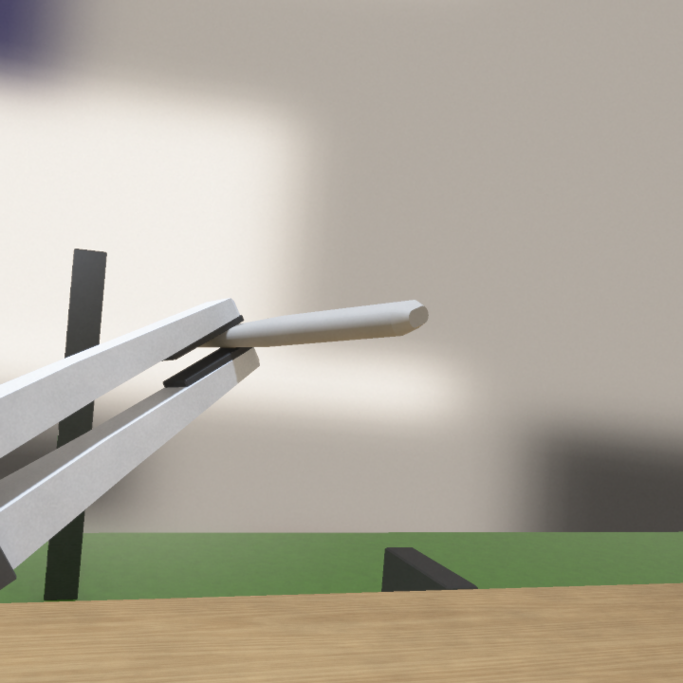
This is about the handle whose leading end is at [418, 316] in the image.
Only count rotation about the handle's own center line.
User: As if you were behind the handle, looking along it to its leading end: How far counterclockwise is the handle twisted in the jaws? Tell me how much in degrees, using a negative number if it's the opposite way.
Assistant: 8
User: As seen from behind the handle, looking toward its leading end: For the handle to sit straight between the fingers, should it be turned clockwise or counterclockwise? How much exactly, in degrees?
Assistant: 8 degrees clockwise
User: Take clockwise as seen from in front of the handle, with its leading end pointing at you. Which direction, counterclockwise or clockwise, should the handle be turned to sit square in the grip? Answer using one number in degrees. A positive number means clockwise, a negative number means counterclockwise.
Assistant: -8
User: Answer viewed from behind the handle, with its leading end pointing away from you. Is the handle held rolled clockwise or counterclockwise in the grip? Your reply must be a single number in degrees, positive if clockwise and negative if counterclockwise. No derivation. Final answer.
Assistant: -8
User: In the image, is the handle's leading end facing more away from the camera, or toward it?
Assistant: toward
